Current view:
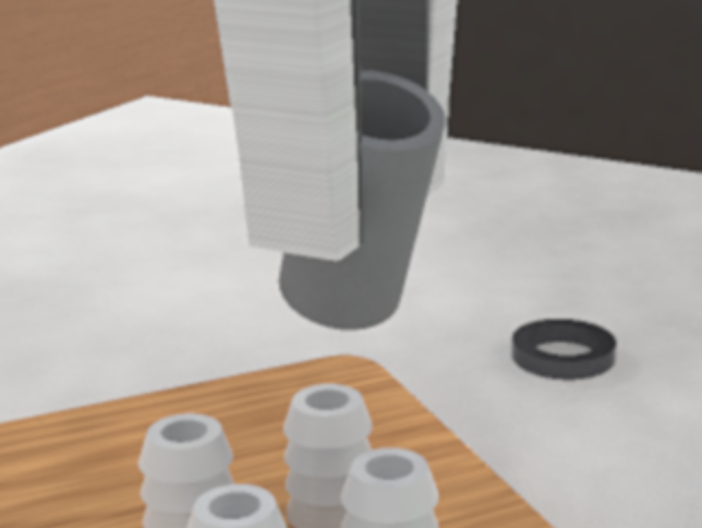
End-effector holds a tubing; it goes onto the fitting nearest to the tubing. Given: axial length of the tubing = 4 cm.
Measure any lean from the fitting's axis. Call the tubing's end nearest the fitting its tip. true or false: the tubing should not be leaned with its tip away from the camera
true

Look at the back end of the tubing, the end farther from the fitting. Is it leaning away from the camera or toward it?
Toward it

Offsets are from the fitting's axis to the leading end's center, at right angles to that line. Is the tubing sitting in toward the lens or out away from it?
in

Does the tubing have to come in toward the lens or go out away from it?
out

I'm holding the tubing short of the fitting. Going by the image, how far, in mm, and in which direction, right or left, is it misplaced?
2.7 mm, right

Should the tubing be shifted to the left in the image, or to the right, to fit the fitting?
It should be shifted to the left.

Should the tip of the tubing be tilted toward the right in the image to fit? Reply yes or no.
yes

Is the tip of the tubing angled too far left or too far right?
Too far left
